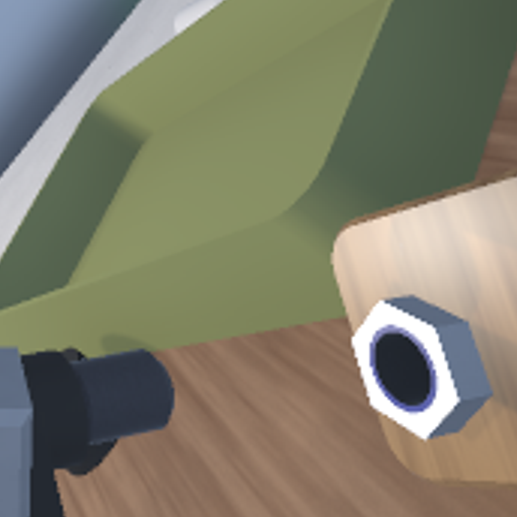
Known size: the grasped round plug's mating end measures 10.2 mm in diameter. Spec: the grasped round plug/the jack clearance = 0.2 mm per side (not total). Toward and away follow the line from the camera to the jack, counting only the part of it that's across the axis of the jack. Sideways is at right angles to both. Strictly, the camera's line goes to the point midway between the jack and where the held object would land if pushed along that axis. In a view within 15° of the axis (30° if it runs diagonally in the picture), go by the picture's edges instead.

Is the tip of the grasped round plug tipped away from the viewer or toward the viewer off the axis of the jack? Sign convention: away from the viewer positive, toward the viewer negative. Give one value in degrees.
-2
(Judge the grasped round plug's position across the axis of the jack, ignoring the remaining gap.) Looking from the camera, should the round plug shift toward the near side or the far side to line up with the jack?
Far side
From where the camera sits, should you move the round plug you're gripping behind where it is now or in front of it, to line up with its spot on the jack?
Behind
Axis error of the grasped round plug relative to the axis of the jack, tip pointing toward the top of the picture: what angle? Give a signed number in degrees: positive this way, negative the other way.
1
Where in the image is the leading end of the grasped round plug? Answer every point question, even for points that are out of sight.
(160, 386)
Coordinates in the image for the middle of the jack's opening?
(401, 368)
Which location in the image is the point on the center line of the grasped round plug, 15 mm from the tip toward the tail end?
(56, 407)
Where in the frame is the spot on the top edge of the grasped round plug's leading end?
(152, 358)
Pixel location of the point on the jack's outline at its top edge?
(388, 332)
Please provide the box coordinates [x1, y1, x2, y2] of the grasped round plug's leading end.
[146, 358, 174, 414]
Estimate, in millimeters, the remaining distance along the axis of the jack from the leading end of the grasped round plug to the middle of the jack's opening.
42.5 mm
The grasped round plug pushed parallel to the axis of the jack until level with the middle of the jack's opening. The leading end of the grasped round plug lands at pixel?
(413, 338)
